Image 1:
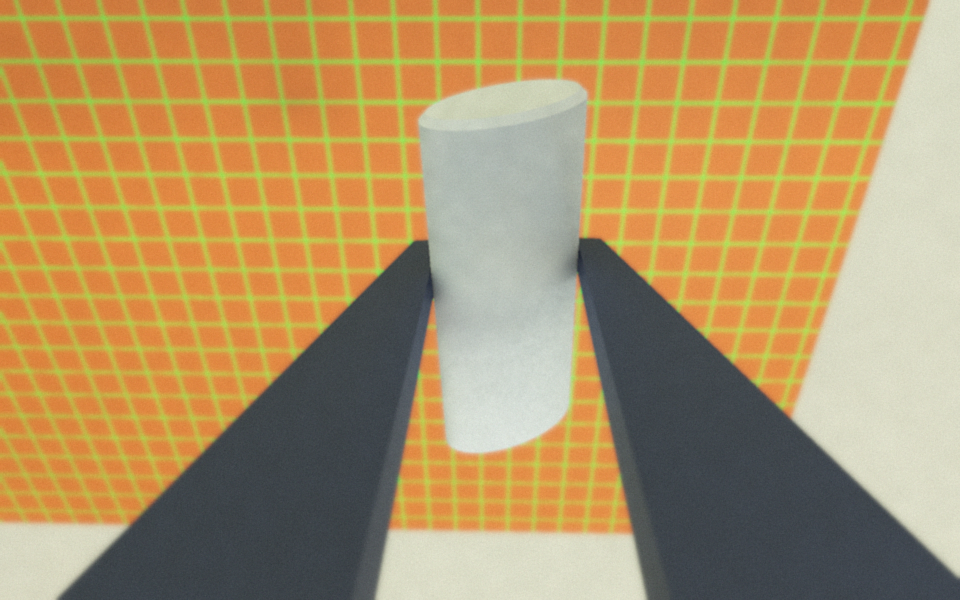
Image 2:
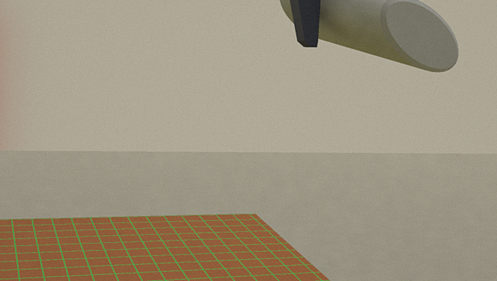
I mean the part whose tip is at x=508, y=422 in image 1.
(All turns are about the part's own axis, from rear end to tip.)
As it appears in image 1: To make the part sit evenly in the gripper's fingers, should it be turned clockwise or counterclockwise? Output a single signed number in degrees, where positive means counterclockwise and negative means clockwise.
-30

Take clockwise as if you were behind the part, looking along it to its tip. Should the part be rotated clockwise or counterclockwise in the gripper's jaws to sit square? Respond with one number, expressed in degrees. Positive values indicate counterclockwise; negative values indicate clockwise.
-30

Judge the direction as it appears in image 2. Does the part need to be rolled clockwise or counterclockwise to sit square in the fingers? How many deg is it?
Counterclockwise, 30 deg

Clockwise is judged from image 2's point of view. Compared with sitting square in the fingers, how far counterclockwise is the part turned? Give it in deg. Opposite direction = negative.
-30
